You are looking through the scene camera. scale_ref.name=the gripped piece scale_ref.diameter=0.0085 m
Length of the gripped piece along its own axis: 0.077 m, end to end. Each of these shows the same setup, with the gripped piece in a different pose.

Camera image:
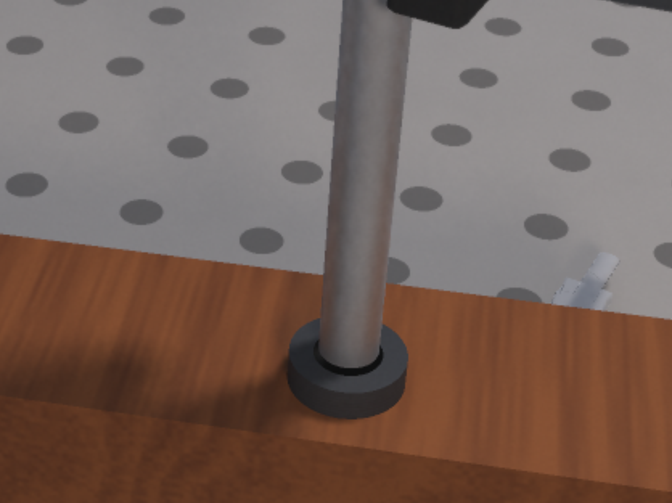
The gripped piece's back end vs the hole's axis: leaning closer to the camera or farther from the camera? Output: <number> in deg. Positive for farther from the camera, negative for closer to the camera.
0

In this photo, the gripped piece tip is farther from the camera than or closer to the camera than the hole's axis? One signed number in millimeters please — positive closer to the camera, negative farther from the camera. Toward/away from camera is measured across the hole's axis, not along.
0

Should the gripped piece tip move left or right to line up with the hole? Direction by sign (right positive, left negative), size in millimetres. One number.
0

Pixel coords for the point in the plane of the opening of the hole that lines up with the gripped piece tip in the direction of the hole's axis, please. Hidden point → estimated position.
[348, 352]

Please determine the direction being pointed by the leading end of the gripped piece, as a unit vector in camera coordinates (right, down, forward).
[-0.01, 0.81, 0.58]

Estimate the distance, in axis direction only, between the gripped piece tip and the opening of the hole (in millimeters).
1 mm

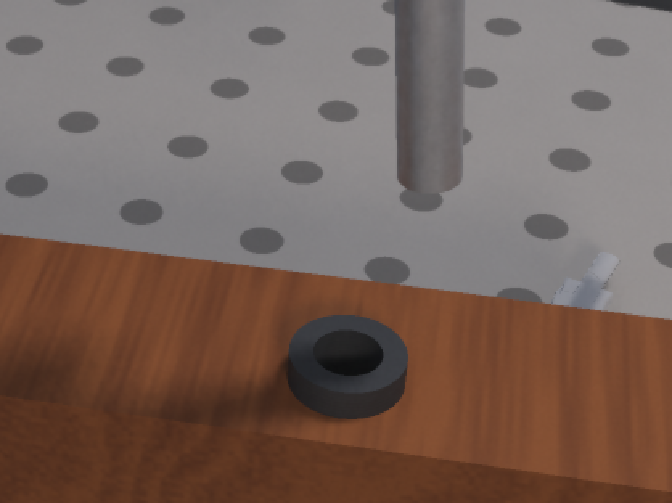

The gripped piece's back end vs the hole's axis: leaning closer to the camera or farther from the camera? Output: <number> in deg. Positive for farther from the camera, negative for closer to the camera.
2

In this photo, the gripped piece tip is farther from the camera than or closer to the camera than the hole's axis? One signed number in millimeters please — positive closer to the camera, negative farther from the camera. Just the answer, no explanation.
-3

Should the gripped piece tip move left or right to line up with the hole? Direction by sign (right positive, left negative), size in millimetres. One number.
-9

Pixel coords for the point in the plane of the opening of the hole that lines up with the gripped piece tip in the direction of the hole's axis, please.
[410, 343]

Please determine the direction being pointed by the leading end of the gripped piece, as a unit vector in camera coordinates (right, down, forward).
[0.08, 0.83, 0.55]

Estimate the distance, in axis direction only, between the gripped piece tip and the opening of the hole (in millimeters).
29 mm

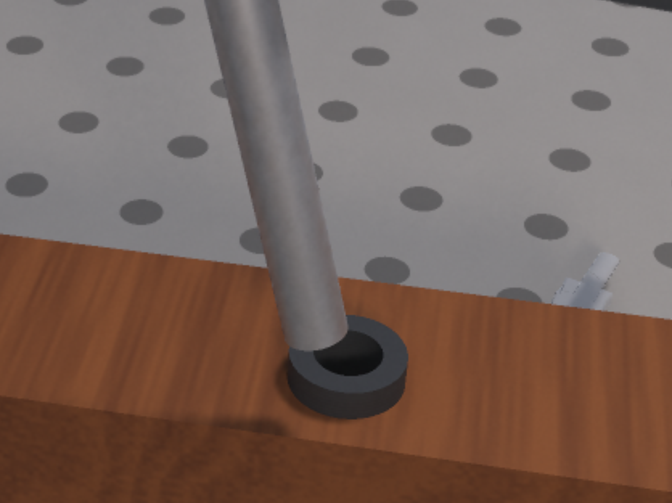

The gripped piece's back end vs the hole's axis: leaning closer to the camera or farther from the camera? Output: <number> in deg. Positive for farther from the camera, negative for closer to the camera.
5

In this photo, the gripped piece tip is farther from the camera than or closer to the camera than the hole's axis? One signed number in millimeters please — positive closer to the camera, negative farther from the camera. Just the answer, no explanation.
10

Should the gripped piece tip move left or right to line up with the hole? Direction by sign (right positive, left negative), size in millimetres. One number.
5

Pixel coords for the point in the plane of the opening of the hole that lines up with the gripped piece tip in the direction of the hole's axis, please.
[311, 399]

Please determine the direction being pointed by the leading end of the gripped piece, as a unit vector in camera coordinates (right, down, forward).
[0.22, 0.86, 0.47]

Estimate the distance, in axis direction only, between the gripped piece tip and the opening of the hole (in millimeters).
12 mm

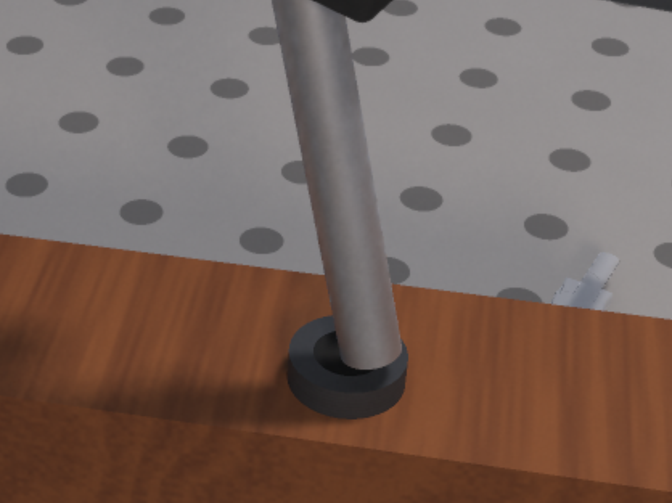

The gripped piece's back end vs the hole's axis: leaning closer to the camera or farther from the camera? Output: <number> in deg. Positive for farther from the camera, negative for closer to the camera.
5

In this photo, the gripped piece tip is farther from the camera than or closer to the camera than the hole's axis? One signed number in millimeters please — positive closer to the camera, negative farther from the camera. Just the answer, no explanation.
3

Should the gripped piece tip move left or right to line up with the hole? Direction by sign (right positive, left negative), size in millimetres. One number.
-3

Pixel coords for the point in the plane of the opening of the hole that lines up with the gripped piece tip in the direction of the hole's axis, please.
[369, 369]

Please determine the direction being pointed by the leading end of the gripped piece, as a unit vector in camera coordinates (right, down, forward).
[0.20, 0.85, 0.48]

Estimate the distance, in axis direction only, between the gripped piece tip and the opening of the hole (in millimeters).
3 mm

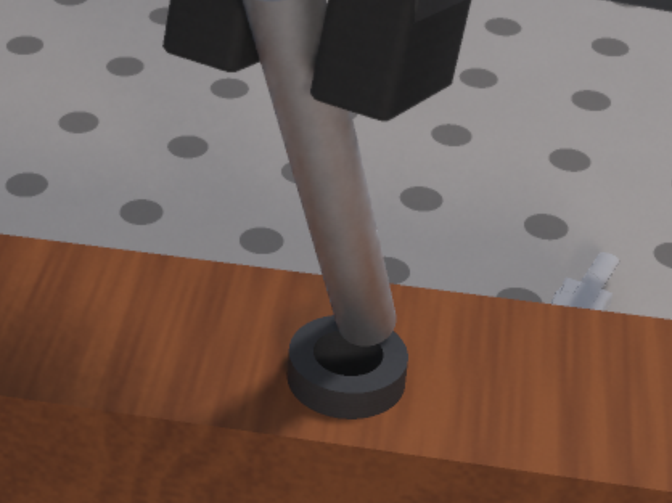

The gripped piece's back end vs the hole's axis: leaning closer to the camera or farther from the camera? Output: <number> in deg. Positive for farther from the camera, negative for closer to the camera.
-24

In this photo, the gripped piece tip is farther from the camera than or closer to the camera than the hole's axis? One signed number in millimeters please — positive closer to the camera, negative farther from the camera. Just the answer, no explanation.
-5

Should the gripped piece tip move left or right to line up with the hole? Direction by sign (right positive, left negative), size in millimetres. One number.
-2

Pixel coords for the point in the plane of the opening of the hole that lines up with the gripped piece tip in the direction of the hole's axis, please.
[365, 330]

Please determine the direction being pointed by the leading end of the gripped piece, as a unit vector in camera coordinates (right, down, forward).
[0.21, 0.52, 0.83]

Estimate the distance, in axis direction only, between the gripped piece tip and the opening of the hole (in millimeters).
2 mm

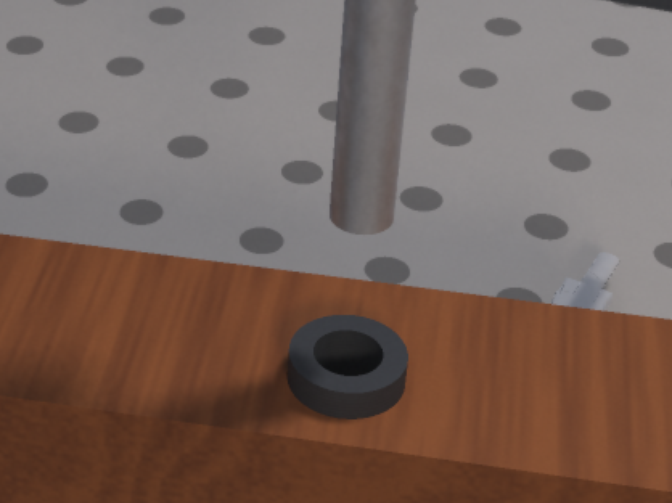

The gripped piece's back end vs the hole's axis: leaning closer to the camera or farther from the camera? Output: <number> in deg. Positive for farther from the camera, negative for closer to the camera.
0

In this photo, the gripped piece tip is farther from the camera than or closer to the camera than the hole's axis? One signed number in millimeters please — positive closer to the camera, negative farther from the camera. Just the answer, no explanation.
0

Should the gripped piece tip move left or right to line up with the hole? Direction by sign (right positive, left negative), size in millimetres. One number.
0

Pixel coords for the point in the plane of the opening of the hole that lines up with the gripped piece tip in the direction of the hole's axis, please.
[349, 353]

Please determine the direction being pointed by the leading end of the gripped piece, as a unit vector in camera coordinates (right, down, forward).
[-0.01, 0.81, 0.58]

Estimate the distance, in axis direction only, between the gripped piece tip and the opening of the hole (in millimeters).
24 mm

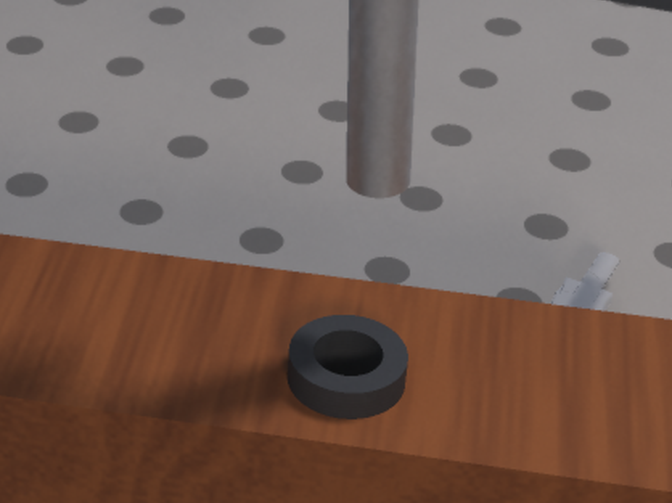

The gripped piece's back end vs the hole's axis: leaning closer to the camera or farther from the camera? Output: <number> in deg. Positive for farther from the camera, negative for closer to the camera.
-1

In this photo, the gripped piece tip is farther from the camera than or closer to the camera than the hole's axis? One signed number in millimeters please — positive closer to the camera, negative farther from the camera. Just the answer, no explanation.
-4

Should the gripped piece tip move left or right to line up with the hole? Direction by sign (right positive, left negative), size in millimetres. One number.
-2

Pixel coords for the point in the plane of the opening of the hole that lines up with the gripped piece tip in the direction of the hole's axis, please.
[364, 334]

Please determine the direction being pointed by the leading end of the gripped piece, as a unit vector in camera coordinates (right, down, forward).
[0.04, 0.80, 0.60]

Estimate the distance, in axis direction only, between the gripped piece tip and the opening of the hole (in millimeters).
27 mm

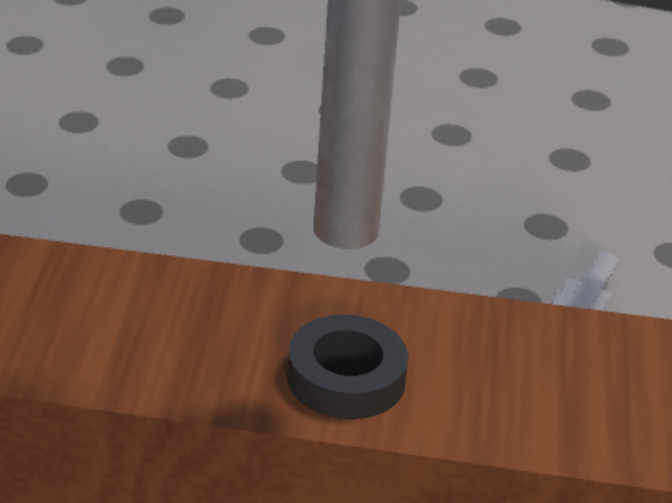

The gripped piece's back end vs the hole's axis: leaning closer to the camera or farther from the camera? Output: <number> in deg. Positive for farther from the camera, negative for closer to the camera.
0

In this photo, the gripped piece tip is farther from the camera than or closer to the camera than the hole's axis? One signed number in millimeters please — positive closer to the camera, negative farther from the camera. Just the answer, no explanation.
5

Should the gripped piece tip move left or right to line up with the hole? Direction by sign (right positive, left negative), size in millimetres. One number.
2

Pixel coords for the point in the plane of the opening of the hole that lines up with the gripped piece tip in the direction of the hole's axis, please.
[334, 375]

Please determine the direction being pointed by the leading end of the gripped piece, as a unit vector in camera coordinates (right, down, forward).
[-0.01, 0.81, 0.58]

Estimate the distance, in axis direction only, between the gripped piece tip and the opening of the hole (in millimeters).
25 mm
